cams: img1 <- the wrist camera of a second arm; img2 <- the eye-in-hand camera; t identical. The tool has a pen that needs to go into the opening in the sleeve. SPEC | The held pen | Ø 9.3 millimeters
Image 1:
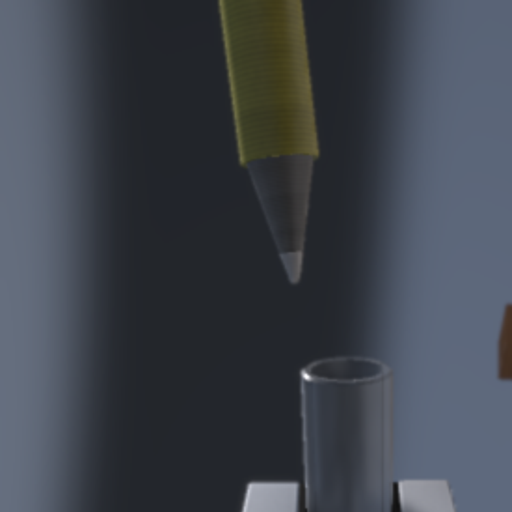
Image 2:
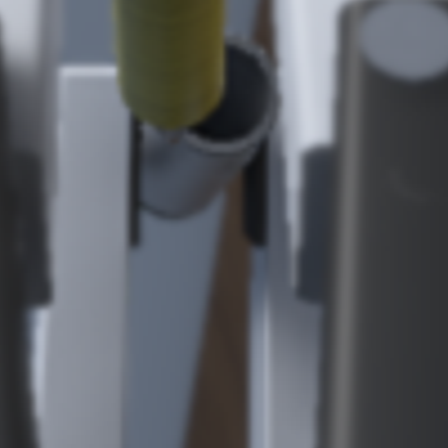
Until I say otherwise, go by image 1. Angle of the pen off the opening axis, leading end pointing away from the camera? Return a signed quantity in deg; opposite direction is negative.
-13

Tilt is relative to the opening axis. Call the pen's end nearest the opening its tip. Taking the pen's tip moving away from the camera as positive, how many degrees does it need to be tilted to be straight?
13°

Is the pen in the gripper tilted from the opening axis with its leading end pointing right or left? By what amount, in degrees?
Right, 5 degrees

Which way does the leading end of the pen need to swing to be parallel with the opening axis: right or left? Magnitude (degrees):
Left, 5 degrees

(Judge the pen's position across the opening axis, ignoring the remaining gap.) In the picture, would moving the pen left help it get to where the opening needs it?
No

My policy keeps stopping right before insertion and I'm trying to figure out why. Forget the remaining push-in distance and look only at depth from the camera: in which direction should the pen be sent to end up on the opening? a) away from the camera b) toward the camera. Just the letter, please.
a
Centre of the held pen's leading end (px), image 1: [295, 282]
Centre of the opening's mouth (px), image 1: [347, 369]
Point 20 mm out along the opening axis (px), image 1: [344, 214]
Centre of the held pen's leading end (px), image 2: [171, 139]
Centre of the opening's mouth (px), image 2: [220, 92]
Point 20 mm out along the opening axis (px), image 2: [246, 53]
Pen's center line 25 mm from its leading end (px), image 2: [169, 25]
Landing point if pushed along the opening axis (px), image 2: [159, 161]
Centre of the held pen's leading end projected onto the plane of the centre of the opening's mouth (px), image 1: [299, 384]
